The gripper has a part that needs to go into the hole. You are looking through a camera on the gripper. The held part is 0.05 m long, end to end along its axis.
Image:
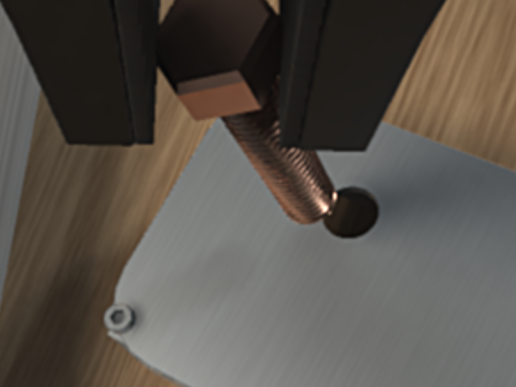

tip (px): (309, 200)
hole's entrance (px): (350, 212)
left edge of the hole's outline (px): (321, 219)
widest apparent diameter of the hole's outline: 58 px
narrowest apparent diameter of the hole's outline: 51 px
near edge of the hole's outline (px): (355, 238)
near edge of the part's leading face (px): (314, 224)
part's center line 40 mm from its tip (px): (235, 74)
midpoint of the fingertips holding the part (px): (218, 69)
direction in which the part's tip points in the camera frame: [0.35, 0.23, 0.91]
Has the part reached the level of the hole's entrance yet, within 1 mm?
no
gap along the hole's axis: 9 mm
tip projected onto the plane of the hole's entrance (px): (315, 221)
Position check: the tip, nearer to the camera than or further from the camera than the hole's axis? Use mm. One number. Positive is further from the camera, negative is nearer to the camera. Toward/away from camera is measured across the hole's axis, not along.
0
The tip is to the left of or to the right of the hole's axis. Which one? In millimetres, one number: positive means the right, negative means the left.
-7
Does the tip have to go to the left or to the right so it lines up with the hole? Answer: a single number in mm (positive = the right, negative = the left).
7
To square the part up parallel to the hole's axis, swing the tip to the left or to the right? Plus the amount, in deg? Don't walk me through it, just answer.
left, 7.8 deg
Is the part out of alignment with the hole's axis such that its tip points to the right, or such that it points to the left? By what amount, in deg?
right, 7.8 deg
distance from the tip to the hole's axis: 7 mm
